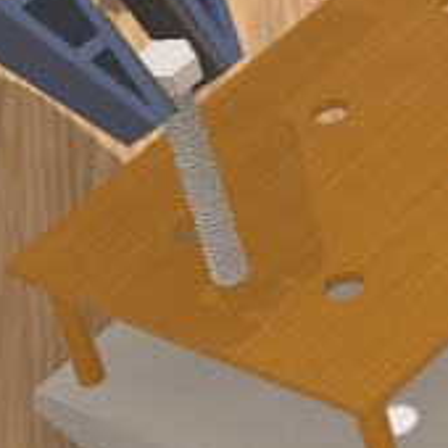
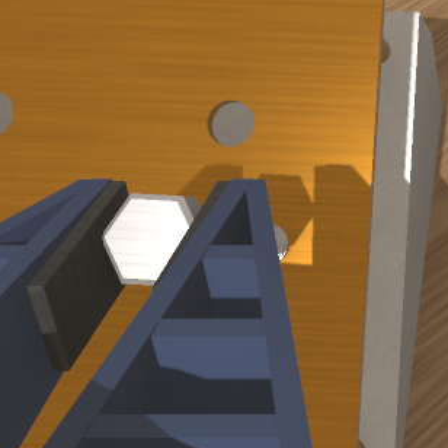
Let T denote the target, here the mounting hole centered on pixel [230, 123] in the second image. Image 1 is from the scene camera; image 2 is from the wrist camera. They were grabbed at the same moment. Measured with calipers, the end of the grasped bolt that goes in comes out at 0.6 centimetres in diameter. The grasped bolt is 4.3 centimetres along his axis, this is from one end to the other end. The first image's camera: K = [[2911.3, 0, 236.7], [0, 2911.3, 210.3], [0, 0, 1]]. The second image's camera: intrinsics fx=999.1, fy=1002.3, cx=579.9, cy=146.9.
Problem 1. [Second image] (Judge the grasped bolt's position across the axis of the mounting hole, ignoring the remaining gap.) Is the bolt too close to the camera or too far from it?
Too close
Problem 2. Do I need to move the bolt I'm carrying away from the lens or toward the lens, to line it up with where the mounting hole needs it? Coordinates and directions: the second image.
I need to move it away from the lens.
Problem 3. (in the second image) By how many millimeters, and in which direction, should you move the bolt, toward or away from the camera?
10.3 mm away from the camera
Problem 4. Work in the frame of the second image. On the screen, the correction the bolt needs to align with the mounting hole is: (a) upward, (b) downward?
(a) upward
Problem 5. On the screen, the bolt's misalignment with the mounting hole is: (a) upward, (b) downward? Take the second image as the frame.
(b) downward
